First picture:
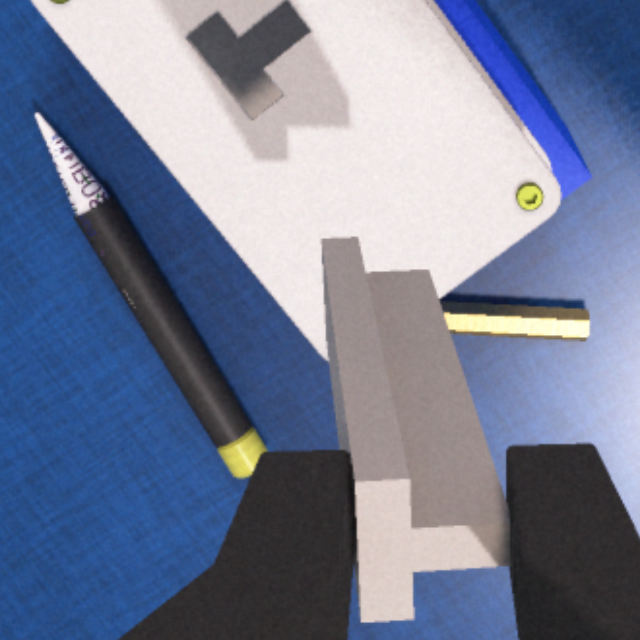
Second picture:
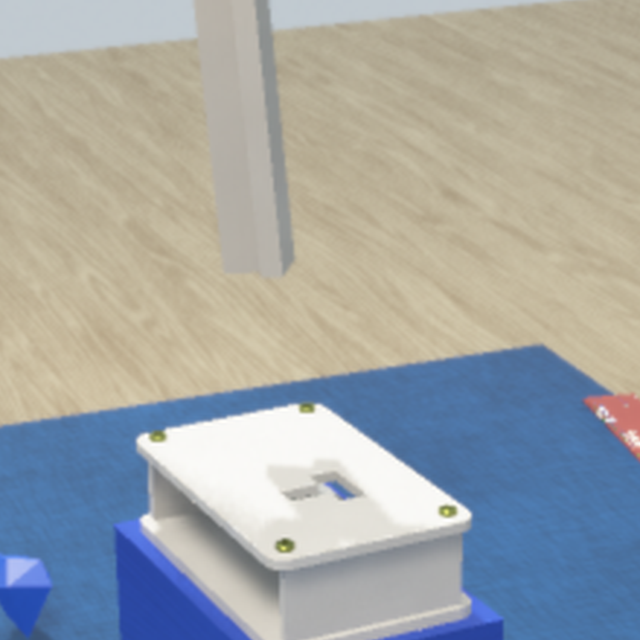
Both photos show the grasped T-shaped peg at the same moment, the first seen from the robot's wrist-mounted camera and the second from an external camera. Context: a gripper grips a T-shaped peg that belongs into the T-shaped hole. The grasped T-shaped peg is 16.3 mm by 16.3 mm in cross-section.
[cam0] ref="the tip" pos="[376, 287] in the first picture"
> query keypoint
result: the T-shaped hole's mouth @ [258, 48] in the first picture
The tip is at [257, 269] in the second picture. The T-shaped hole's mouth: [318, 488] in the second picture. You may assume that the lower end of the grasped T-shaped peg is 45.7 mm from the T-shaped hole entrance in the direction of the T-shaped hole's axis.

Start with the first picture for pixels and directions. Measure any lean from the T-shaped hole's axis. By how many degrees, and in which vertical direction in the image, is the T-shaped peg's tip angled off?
2° up

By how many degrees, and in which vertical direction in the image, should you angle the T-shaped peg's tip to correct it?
2° down

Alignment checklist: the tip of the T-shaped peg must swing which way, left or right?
right

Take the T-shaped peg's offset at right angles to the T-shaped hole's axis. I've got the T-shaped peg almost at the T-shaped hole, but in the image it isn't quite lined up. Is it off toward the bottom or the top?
bottom

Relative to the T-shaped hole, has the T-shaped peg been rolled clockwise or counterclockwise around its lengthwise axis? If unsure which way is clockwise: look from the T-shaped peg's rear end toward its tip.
Clockwise

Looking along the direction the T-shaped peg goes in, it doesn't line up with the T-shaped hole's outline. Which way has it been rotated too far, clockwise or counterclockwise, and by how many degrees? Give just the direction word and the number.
clockwise 36

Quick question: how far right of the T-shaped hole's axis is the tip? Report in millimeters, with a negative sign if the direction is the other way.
20.9

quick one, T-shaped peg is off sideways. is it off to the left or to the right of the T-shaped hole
to the right
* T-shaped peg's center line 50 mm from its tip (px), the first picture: [402, 402]
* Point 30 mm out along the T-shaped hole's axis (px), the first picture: [242, 73]
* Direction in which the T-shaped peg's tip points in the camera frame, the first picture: [-0.10, -0.40, 0.91]
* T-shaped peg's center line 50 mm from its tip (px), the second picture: [236, 72]
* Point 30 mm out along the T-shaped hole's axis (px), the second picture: [316, 373]
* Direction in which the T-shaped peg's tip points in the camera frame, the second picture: [0.10, 0.94, 0.33]
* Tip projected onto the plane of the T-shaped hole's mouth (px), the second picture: [262, 438]
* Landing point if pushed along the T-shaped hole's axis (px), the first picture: [381, 221]
